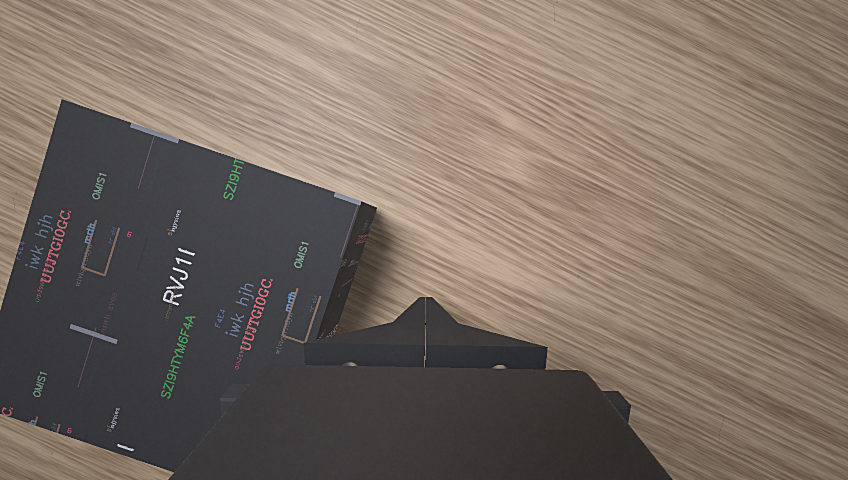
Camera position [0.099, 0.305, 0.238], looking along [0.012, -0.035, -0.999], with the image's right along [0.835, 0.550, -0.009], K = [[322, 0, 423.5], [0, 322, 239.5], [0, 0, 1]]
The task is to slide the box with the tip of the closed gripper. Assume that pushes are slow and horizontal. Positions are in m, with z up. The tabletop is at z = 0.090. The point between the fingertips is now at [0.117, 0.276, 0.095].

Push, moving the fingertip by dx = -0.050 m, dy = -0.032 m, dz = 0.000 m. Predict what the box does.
It slides along with almost no turn.
